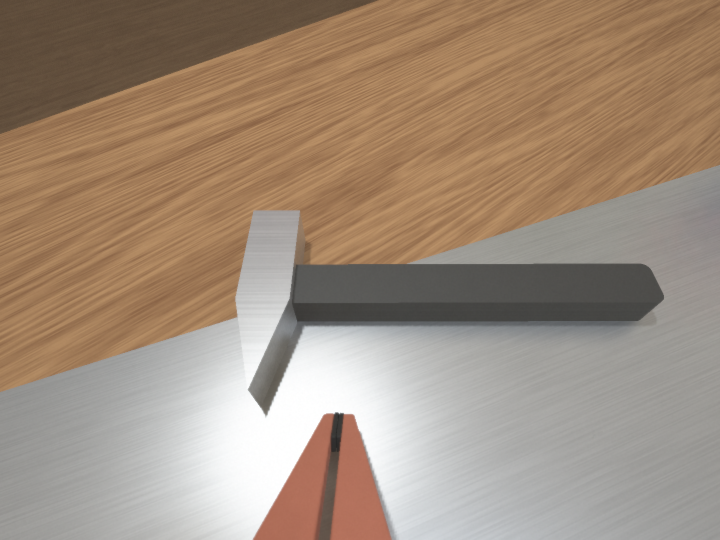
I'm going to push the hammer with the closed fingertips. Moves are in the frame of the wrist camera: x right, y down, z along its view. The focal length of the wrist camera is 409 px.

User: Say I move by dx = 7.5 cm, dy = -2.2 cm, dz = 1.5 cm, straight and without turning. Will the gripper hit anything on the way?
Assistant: No
